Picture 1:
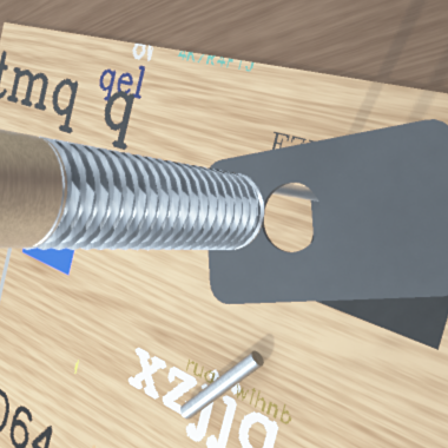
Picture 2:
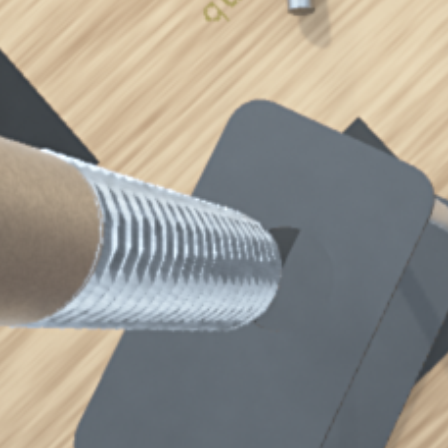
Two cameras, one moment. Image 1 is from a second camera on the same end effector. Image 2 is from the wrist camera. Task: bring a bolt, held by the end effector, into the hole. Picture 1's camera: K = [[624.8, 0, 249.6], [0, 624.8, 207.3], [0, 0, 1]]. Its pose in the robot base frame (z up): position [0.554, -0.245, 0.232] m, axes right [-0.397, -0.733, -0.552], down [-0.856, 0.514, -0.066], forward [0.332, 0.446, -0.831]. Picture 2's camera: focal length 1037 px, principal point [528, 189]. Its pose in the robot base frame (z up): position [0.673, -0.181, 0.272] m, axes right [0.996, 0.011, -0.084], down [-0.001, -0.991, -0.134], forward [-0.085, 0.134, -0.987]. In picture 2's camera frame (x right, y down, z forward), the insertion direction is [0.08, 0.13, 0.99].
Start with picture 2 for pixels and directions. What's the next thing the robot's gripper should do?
It's lined up and straight, so guide it straight in.
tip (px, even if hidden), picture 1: [233, 211]
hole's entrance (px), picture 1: [290, 217]
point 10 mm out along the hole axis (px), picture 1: [272, 215]
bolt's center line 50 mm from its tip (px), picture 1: [79, 196]
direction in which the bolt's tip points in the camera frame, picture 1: [0.55, 0.06, 0.83]
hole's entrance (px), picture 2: [282, 279]
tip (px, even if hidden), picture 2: [227, 270]
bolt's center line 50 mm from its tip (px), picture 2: [71, 245]
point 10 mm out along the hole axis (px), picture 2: [265, 276]
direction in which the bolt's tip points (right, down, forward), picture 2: [0.09, 0.14, 0.99]
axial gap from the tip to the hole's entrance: 28.9 mm
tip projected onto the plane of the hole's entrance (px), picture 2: [282, 279]
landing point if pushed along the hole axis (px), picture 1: [290, 217]
